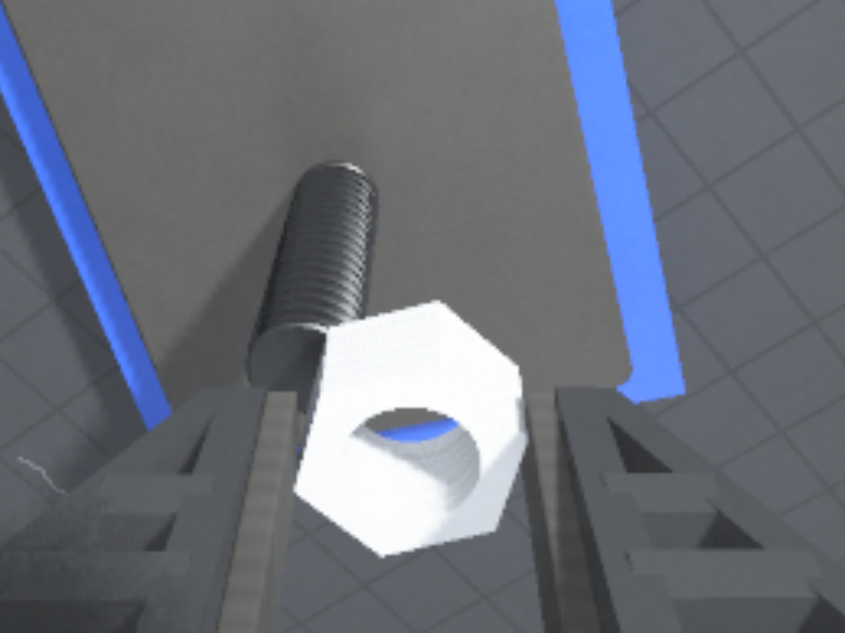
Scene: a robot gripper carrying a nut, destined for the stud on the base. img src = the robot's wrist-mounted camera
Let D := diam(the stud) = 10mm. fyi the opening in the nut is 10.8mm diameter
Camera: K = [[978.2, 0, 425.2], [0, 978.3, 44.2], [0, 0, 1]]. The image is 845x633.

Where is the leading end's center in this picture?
(410, 390)
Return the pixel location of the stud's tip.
(301, 370)
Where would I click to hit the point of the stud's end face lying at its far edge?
(297, 415)
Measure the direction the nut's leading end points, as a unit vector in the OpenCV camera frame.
[-0.01, -0.34, 0.94]
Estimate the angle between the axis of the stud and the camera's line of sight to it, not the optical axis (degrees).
40
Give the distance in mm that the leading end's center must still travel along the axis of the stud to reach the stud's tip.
1.7 mm
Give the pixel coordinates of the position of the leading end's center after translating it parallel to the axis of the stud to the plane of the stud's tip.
(411, 376)
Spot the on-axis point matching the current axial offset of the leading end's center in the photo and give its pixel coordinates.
(298, 384)
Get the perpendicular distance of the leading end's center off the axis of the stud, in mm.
9.4
